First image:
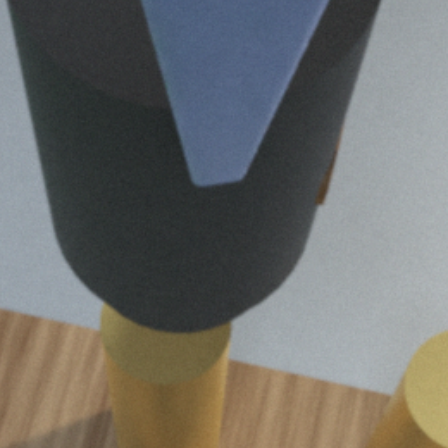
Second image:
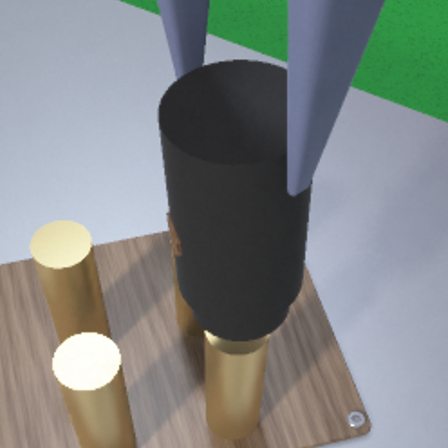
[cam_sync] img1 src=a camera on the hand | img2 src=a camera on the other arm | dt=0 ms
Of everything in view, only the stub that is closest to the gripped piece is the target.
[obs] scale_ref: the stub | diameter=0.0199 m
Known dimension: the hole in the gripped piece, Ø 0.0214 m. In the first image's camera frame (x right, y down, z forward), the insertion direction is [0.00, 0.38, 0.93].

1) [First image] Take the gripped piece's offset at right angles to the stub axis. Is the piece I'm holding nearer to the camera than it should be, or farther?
It's farther than it should be.
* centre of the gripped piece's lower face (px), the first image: [180, 238]
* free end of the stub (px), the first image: [165, 322]
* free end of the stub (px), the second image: [237, 327]
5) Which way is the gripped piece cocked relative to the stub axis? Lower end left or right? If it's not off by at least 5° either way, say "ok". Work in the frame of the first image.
ok
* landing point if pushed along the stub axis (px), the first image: [179, 297]
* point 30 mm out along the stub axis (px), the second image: [241, 264]
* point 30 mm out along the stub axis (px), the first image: [164, 229]
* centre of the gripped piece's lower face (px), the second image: [240, 301]
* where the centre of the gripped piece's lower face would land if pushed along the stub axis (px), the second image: [238, 340]
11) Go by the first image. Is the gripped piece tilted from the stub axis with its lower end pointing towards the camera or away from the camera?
away
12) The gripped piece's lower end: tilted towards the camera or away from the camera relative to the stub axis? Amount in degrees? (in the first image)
away, 4°
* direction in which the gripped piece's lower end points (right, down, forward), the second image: [0.04, 0.53, 0.85]
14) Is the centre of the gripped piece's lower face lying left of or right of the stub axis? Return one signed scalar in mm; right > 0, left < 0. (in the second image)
0.4
